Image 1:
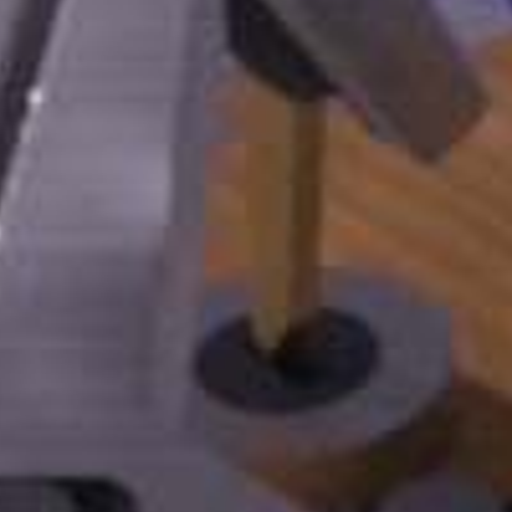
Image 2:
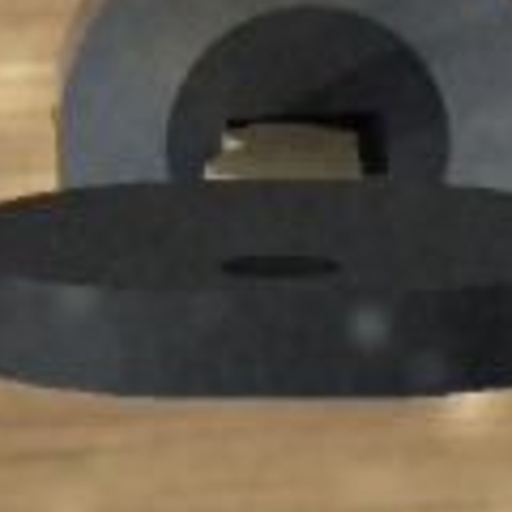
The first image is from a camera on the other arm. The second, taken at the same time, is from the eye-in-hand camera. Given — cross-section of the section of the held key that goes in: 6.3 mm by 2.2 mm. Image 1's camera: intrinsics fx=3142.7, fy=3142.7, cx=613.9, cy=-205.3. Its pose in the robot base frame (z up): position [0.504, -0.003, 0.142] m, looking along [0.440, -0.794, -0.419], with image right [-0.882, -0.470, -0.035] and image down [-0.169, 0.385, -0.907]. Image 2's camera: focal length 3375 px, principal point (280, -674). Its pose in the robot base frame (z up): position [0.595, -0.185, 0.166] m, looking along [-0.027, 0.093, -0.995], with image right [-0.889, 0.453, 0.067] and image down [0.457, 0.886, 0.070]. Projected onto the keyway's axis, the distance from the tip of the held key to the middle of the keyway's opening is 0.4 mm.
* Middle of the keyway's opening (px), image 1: (287, 357)
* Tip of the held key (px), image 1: (277, 344)
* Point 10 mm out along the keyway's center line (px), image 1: (275, 226)
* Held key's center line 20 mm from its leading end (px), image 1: (287, 55)
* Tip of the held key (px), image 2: (280, 149)
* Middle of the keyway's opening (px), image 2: (308, 145)
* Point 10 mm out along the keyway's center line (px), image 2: (326, 223)
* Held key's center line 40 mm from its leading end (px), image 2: (280, 343)
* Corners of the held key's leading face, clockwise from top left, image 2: (258, 123), (302, 123), (302, 176), (258, 176)
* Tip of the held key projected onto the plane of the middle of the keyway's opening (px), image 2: (279, 147)
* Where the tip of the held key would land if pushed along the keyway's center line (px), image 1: (277, 349)
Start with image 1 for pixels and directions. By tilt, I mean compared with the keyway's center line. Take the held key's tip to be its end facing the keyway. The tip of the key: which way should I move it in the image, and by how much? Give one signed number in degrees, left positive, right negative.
-7°
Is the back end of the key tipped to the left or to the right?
right
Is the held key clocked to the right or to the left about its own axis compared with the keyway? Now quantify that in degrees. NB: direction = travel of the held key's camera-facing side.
Left, 2 deg
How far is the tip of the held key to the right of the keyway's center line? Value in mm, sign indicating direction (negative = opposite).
-1
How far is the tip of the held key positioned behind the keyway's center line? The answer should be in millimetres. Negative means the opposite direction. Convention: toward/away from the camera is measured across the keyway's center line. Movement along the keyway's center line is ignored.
1
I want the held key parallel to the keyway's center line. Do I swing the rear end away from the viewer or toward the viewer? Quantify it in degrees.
Toward, 8 deg
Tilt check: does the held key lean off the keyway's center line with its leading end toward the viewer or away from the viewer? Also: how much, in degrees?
Toward, 8 deg
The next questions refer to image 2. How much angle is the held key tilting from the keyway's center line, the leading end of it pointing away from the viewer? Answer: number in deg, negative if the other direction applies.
10
